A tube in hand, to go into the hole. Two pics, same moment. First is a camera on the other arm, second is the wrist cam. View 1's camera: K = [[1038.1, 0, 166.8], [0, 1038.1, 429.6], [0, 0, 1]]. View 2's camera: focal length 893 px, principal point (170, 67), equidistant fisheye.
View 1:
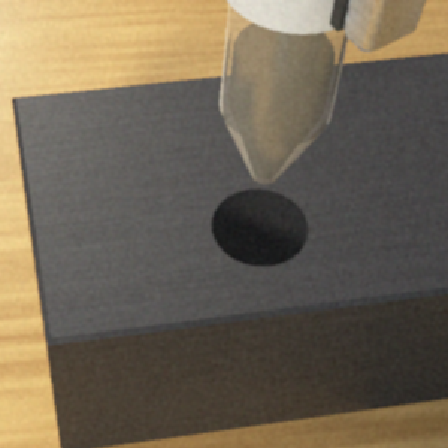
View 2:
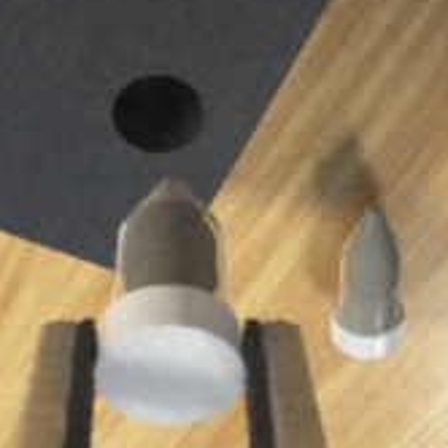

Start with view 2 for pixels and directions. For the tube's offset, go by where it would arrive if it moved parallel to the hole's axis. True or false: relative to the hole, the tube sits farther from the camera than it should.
True

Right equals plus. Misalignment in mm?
2.7 mm
